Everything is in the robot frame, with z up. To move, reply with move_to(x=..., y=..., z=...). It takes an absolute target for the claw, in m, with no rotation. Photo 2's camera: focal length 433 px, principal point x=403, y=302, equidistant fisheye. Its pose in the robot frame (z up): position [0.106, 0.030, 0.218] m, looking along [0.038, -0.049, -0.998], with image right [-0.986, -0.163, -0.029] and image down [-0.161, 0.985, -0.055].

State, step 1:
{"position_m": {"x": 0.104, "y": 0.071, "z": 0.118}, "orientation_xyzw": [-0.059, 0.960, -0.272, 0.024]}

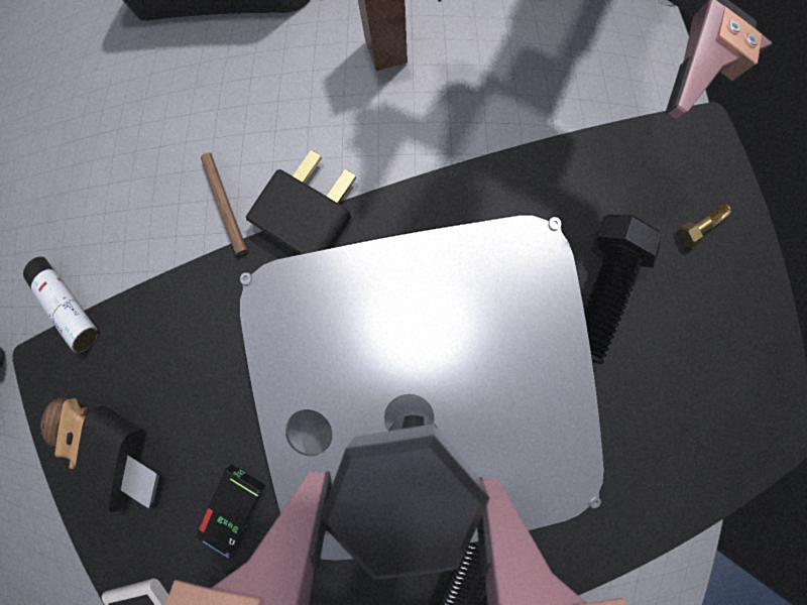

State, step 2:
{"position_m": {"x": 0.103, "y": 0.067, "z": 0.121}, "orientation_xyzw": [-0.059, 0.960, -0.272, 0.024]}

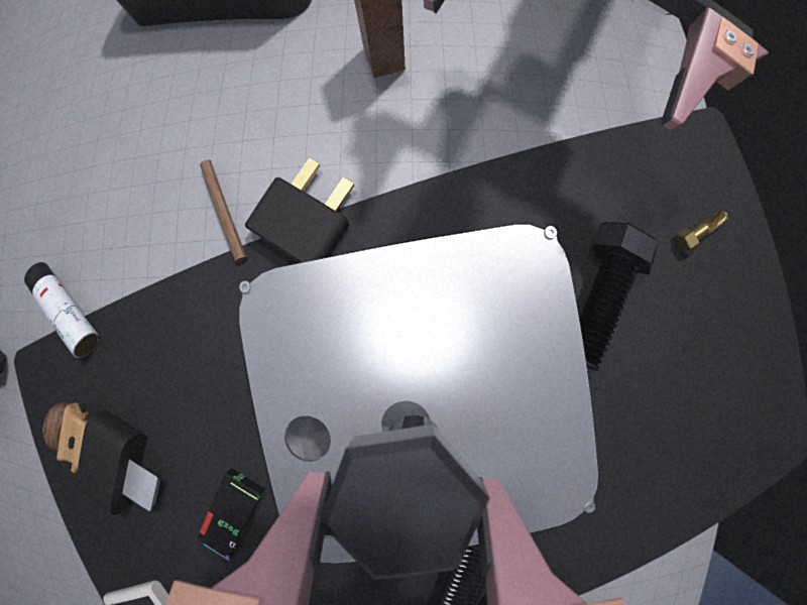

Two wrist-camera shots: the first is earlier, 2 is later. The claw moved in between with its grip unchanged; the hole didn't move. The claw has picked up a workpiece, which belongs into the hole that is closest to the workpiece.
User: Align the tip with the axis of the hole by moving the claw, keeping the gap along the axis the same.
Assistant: move_to(x=0.106, y=0.067, z=0.121)
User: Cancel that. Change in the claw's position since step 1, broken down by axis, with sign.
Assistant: {"x": -0.001, "y": -0.004, "z": 0.003}
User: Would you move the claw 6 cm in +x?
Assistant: move_to(x=0.163, y=0.067, z=0.121)
